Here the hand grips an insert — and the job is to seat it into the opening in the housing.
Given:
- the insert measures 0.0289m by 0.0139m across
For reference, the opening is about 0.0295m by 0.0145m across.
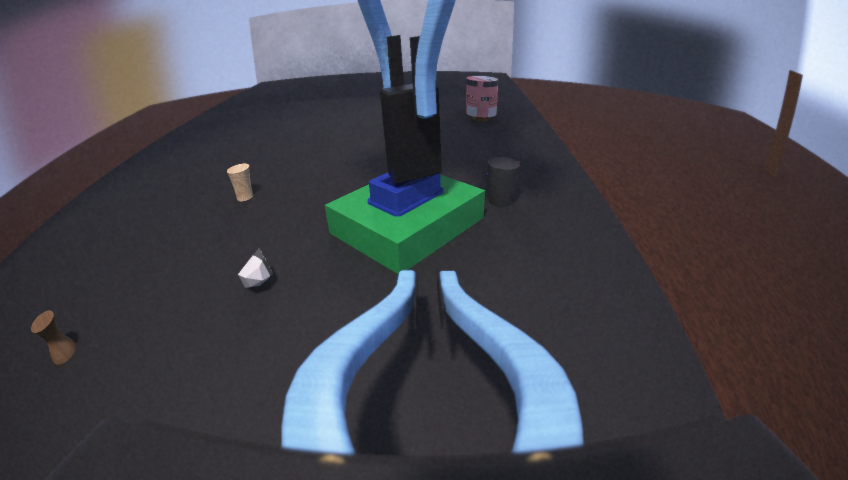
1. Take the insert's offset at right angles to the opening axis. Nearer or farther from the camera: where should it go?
farther
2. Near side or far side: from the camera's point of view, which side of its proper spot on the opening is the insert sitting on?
Near side
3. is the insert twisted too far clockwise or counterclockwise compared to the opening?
clockwise
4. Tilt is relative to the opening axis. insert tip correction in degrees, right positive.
-2
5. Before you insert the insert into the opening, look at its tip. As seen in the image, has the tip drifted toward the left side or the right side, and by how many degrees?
The right side, 2 degrees
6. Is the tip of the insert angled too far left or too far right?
Too far right
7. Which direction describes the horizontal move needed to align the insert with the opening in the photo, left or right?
Left
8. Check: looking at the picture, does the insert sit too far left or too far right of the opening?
Too far right
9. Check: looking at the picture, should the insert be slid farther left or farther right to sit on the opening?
Farther left
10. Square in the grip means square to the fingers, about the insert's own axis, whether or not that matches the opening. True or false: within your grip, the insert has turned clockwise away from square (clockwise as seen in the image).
True
